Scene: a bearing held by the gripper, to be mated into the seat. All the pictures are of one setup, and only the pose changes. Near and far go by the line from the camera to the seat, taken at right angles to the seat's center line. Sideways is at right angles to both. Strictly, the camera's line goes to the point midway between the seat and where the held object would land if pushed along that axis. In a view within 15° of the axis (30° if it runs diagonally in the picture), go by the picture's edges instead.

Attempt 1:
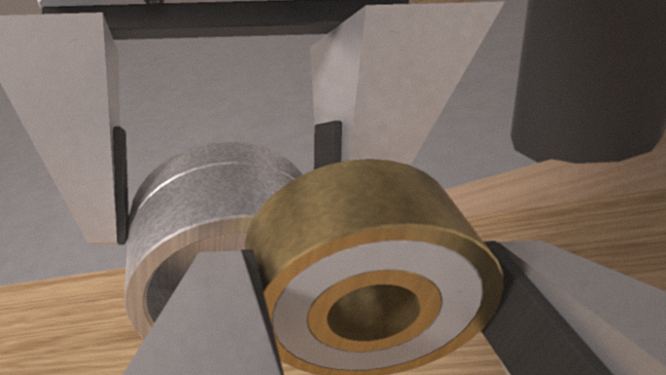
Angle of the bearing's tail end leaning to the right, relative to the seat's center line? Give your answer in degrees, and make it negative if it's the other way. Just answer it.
-3
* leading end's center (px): [344, 243]

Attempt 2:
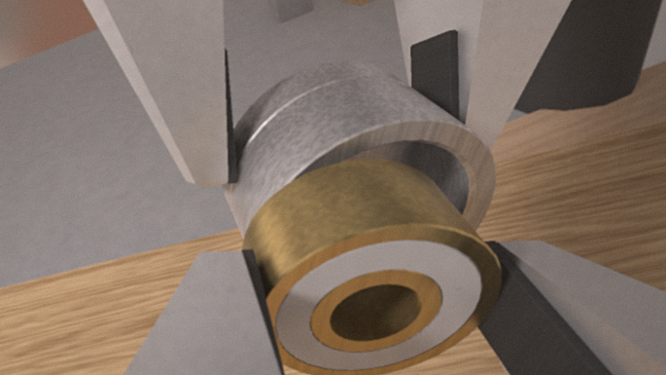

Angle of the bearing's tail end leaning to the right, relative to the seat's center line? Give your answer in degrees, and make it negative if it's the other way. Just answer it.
-6
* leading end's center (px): [341, 243]

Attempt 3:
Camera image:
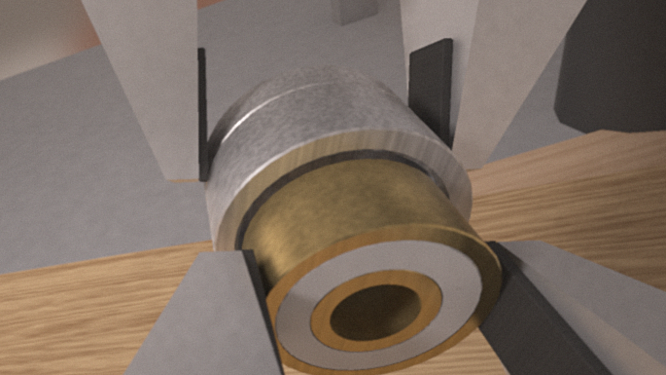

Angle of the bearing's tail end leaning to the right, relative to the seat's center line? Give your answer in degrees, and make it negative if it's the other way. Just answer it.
0
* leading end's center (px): [341, 243]
